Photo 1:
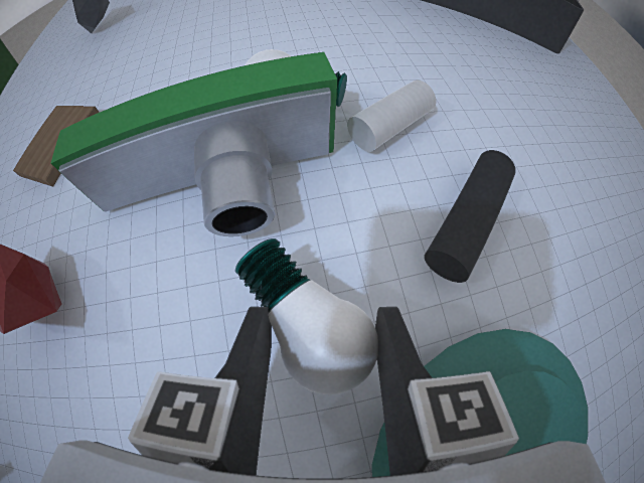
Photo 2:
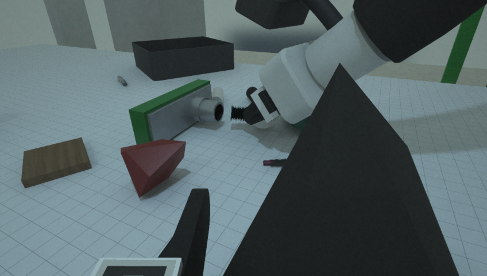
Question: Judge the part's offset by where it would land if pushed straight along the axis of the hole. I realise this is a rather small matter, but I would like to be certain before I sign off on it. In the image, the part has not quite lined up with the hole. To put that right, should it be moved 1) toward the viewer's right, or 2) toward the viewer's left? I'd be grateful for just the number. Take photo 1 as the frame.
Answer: 2

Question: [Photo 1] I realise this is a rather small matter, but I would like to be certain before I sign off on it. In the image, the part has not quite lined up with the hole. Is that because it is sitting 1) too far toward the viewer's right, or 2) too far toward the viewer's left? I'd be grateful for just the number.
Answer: 1

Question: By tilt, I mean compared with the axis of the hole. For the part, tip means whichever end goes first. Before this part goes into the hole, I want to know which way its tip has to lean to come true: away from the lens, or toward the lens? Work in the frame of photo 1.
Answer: Away from the lens

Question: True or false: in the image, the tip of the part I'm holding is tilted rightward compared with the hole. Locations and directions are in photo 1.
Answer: False

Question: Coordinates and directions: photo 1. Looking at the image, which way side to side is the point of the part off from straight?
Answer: Left
